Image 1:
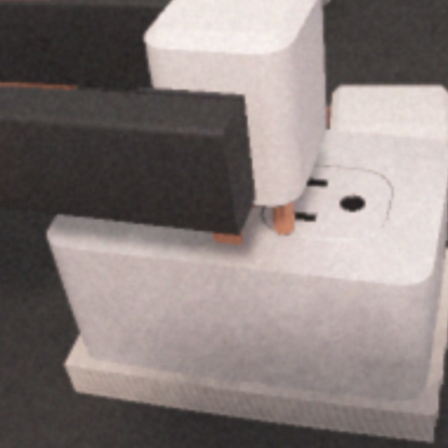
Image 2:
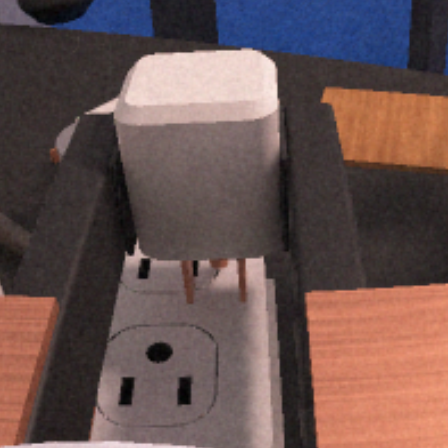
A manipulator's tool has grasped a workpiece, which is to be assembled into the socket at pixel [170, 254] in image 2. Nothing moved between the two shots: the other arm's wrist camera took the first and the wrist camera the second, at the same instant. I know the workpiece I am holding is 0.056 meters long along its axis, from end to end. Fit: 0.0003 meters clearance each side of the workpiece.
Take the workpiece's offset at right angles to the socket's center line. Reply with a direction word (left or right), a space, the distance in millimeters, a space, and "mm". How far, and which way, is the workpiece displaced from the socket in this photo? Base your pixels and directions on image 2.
right 11.3 mm

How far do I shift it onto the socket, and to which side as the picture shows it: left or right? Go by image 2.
11.3 mm to the left

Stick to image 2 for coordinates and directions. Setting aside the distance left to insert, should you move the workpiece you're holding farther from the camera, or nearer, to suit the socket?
Farther
